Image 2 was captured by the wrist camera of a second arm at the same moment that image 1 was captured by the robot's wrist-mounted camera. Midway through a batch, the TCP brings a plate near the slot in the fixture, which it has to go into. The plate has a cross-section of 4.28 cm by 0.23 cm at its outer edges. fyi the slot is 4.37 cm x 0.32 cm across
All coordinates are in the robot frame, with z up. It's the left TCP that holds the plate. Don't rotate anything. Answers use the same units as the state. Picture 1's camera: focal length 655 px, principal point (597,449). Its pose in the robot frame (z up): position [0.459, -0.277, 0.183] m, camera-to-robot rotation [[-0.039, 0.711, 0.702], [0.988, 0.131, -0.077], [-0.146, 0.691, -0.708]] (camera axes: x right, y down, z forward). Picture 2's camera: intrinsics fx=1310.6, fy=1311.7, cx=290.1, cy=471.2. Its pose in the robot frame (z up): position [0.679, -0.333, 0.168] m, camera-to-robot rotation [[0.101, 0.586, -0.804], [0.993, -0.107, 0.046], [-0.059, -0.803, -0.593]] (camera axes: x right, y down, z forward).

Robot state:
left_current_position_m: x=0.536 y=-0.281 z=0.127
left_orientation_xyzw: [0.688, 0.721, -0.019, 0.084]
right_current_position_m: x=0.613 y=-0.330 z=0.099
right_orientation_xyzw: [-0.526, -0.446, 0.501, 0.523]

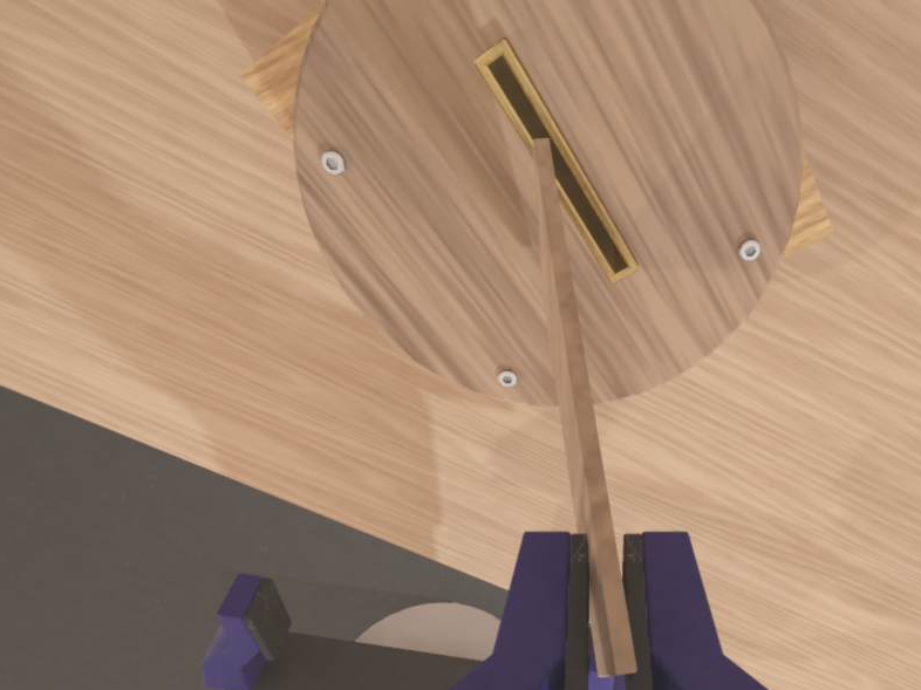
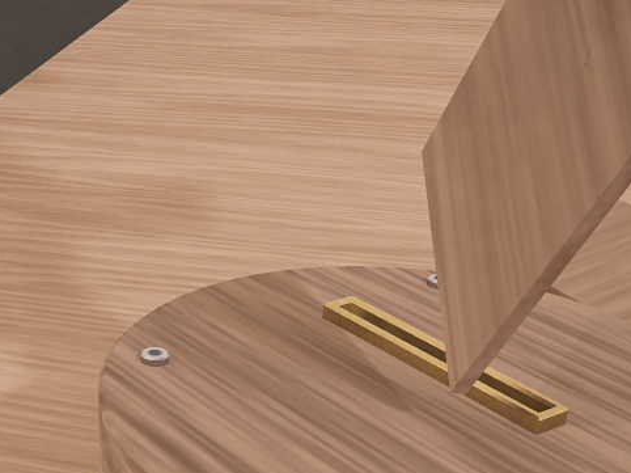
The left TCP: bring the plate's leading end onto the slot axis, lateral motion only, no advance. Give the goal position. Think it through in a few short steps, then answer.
Now at x=0.536 y=-0.281 z=0.127
Move by x=-0.005 y=0.003 z=-0.001
x: 0.536 - 0.005 = 0.531
y: -0.281 + 0.003 = -0.278
z: 0.127 - 0.001 = 0.126
Answer: x=0.531 y=-0.278 z=0.126
